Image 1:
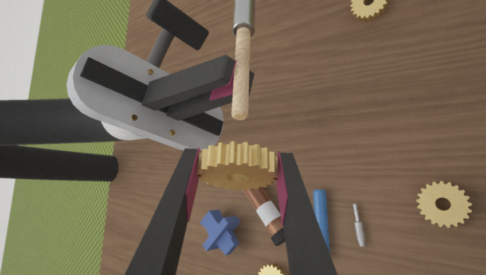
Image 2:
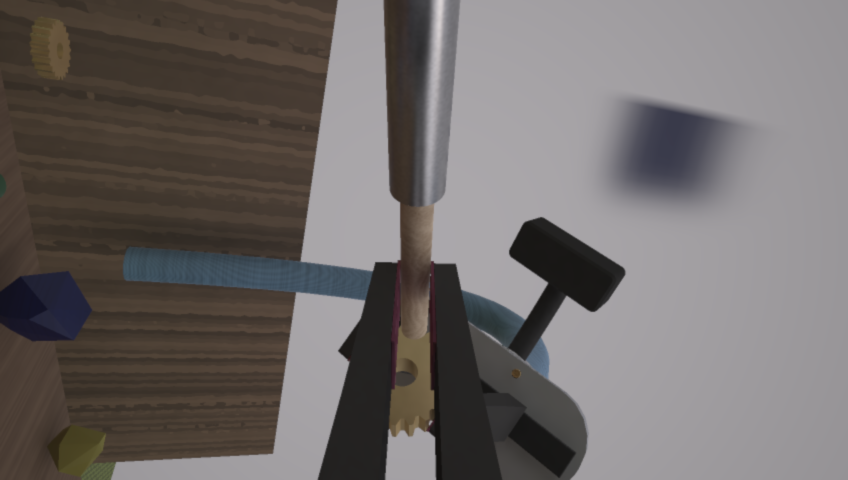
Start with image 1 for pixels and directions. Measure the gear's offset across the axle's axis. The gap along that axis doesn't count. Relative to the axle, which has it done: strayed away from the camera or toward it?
away
